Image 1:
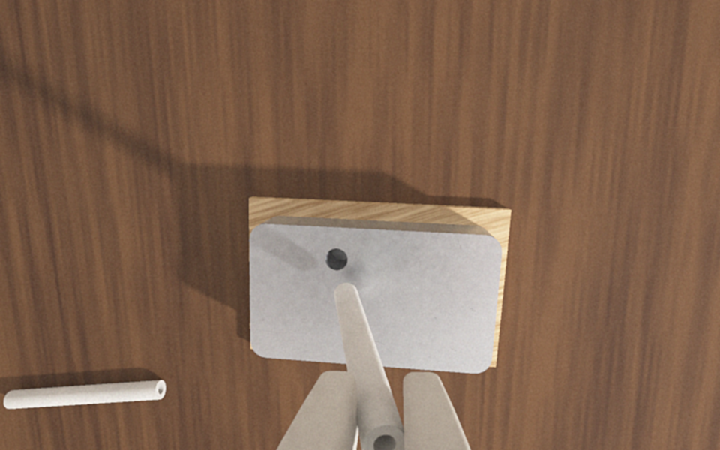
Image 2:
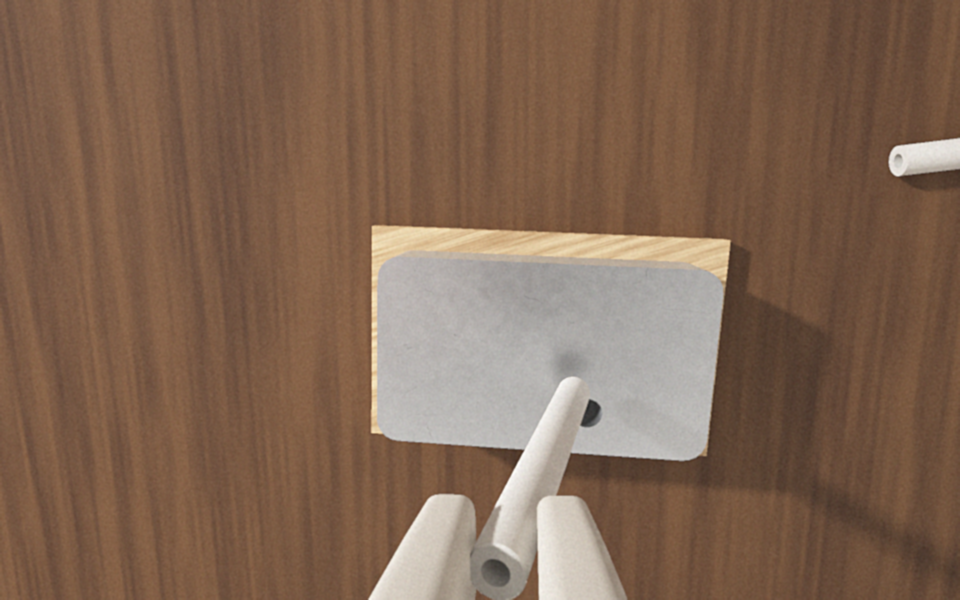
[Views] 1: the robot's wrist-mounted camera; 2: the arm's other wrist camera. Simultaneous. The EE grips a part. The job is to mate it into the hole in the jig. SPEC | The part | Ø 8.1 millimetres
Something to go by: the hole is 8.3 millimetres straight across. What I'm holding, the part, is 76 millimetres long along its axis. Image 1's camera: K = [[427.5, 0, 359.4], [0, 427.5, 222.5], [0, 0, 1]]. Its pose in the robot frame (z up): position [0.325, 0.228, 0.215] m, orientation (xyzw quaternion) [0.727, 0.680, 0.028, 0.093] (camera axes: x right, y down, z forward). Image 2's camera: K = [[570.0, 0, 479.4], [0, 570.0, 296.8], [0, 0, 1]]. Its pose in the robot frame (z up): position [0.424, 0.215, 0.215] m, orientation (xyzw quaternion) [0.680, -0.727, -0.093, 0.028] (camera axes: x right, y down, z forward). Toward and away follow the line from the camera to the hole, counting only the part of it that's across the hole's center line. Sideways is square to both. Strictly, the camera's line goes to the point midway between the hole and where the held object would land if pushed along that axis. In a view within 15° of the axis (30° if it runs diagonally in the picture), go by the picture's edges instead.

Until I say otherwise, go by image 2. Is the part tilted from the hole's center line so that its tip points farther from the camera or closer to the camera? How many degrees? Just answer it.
farther, 4°
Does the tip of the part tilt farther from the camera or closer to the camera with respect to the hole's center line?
farther
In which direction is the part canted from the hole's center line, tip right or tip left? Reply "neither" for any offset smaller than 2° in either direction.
right
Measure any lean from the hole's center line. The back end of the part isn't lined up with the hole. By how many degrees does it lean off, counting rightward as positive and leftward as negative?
-11°
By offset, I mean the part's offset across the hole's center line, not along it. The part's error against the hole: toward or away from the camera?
Toward
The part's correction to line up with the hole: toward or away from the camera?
Away
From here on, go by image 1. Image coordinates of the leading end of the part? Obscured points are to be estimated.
(345, 293)
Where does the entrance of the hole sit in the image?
(336, 259)
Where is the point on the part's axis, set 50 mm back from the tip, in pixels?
(365, 368)
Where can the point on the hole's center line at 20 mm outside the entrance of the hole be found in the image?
(327, 275)
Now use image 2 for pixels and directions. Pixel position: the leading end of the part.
(574, 392)
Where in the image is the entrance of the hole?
(587, 413)
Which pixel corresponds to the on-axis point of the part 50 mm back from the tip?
(535, 482)
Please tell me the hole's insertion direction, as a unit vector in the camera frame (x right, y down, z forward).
[0.09, -0.17, 0.98]
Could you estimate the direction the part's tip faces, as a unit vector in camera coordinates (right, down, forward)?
[0.29, -0.15, 0.94]
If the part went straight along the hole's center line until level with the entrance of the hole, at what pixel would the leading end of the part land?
(571, 379)
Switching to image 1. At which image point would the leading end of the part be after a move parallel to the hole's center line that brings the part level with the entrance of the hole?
(349, 284)
